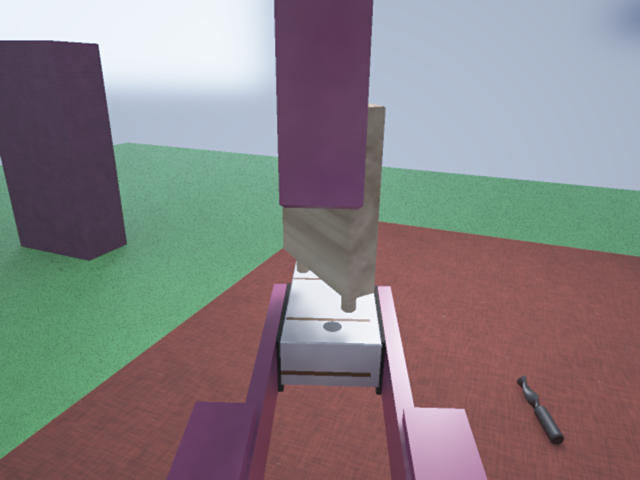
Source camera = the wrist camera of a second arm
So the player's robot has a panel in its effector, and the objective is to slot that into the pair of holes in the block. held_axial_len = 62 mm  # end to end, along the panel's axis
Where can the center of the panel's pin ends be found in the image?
(323, 289)

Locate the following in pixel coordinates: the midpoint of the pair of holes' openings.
(332, 301)

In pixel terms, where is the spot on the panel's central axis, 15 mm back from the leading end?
(324, 248)

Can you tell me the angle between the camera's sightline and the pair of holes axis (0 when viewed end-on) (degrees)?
60

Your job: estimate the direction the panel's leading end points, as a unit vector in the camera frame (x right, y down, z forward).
[-0.02, 0.92, 0.39]

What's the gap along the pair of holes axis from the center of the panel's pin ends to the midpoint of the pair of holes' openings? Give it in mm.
6 mm

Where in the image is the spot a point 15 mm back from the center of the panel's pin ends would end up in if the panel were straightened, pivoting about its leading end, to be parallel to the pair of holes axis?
(324, 248)

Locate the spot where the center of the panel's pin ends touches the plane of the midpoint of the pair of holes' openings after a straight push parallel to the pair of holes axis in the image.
(323, 303)

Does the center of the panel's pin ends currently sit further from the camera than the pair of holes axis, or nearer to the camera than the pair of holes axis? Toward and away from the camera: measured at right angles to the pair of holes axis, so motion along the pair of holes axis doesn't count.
nearer

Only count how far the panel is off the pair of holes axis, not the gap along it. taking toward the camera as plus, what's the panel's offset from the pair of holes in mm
+1 mm

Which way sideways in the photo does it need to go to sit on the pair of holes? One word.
right

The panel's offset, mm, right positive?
-3 mm

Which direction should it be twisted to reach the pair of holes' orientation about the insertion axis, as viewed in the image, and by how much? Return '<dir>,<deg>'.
clockwise,32

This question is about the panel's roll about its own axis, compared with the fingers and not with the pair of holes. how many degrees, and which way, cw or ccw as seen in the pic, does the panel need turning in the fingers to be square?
32° cw
